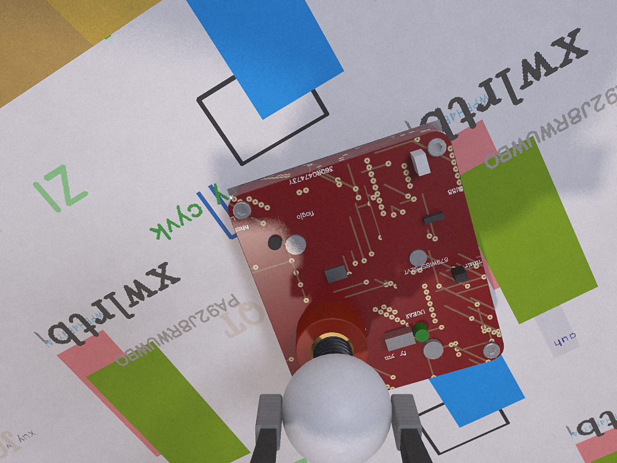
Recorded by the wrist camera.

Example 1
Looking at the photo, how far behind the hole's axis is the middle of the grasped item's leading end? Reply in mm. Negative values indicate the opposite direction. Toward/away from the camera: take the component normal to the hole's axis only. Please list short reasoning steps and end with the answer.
Leading end at [332, 353], hole at [332, 351]
Gap along the axis ≈ 9.9 mm
Pushed straight in, it lands at [331, 339]
Its miss has a component of 12.5 px toward the viewer
Scale that way ≈ 2.48 px/mm
Offset = 12.5 / 2.48 = 5.0 mm
Answer: -5.0

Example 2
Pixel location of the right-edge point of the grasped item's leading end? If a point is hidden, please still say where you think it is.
[352, 352]

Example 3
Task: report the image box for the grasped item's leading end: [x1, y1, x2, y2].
[313, 335, 352, 370]

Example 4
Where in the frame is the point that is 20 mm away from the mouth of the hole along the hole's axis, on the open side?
[334, 382]

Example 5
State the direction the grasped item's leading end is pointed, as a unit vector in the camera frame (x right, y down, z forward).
[0.00, -0.31, 0.95]
